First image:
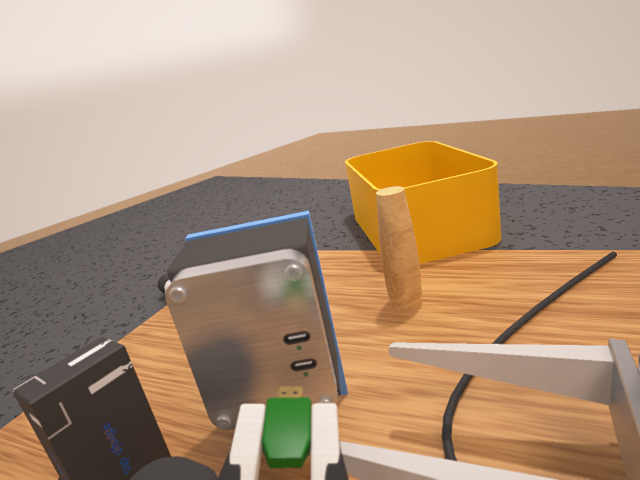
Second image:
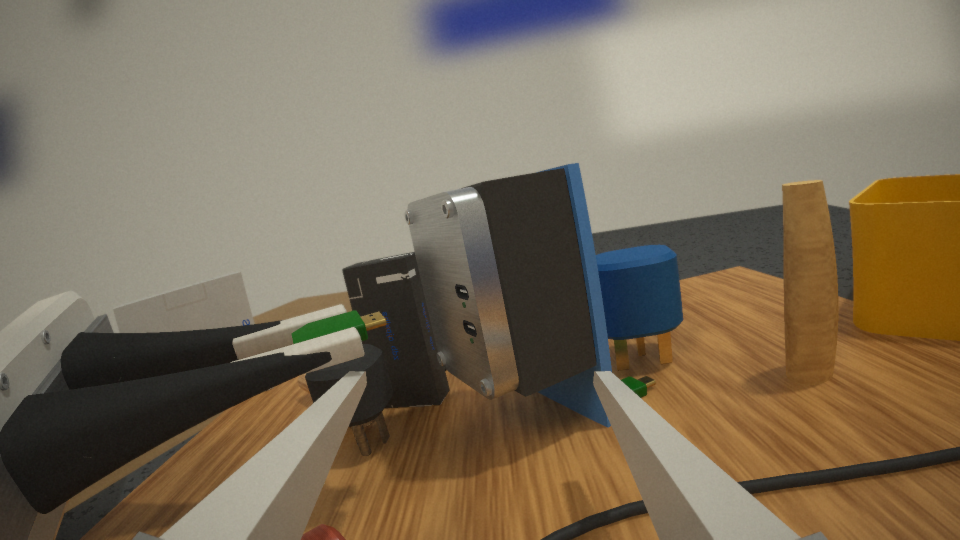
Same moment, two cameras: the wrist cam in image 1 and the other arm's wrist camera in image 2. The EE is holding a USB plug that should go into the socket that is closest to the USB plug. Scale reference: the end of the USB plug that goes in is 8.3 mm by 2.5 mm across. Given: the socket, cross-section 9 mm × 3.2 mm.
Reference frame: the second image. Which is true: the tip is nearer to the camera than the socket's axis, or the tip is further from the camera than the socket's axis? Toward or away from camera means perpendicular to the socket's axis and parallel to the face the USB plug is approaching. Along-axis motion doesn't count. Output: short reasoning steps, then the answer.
The second image: tip at (383, 318), socket at (461, 292)
The first image: tip at (290, 389), socket at (296, 337)
Let g be the gap along the axis, d the offset away from the second image's camera, and s the offset downward in the second image
s ≈ 1.0 mm
In the second image it looks 26.0 mm out along the axis: 0.94 g + 0.35 d = 26.0
In the first image it looks -1.4 mm across the axis (right is positive): -0.9 d + 0.44 s = -1.4
Solving: g = 26.9 mm, d = 2.0 mm
Answer: further
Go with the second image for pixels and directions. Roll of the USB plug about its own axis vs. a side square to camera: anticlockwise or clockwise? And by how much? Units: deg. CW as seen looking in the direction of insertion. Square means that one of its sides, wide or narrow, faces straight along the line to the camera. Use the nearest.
clockwise, 23 degrees
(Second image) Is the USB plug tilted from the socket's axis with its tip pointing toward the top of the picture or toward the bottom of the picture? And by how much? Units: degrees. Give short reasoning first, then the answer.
Tip at (383, 318)
20 mm back along its center line: (322, 335)
If it were straight, that would be at (322, 335)
The difference has a component of 0.0 px toward the bottom of the picture
At about 3.29 px/mm, that's 0.0 / 3.29 = 0.0 mm
Its back end leans asin(0.0 / 20) = 0° that way
Answer: 0 degrees
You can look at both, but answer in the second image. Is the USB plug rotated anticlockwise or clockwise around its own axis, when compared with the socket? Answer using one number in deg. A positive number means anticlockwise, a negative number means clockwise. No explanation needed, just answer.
-11
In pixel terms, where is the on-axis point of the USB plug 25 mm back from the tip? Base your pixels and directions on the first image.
(286, 450)
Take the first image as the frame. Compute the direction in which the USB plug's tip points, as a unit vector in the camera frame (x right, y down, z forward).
[-0.02, -0.35, 0.94]
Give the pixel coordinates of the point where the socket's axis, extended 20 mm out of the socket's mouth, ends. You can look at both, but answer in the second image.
(404, 308)
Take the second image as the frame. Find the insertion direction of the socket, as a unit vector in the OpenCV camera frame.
[0.88, -0.24, 0.40]
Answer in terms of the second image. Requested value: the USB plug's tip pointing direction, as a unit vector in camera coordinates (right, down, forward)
[0.88, -0.24, 0.40]
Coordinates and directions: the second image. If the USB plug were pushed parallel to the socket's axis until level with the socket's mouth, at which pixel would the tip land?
(460, 295)
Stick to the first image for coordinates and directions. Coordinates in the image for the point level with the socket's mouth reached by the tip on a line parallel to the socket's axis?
(293, 341)
